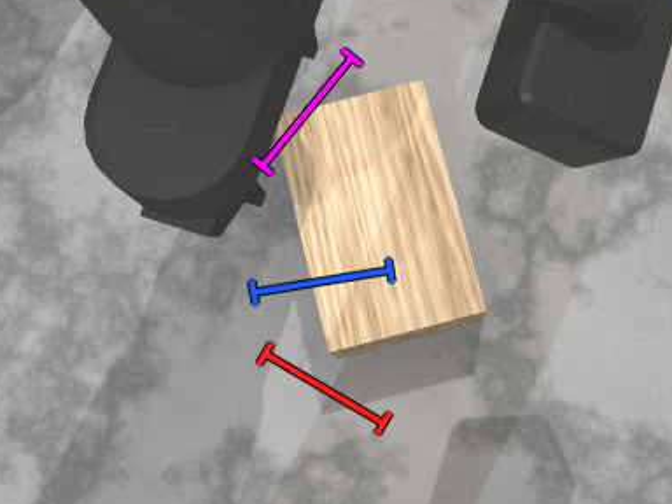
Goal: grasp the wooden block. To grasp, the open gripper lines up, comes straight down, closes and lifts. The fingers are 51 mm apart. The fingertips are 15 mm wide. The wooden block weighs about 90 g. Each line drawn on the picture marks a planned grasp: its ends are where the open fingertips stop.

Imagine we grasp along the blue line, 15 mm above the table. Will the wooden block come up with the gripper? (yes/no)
no
